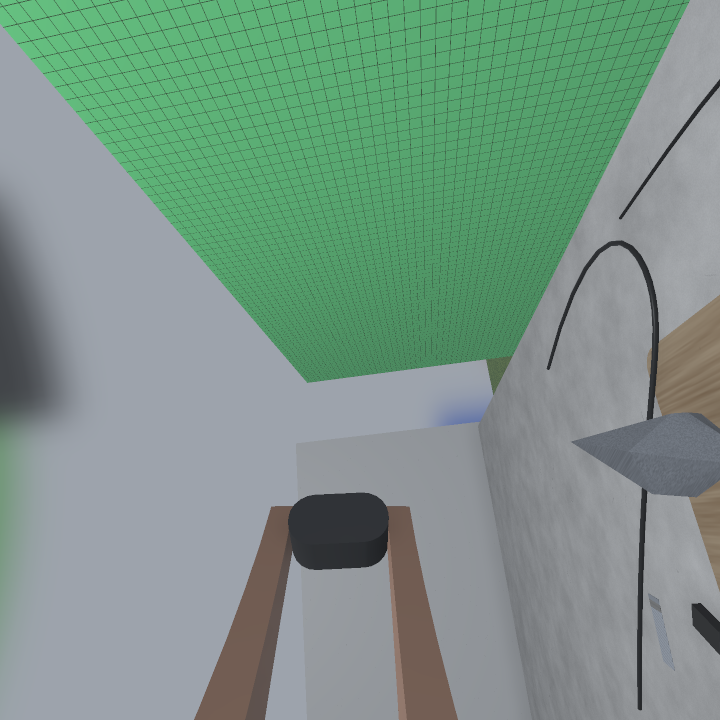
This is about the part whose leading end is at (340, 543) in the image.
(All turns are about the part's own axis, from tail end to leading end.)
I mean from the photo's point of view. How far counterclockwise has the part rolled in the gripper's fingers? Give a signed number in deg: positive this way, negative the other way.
3
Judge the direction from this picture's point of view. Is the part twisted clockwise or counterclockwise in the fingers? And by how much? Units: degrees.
3° counterclockwise
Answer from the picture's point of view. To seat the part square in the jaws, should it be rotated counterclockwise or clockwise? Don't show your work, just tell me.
clockwise
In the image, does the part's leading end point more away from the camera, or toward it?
away
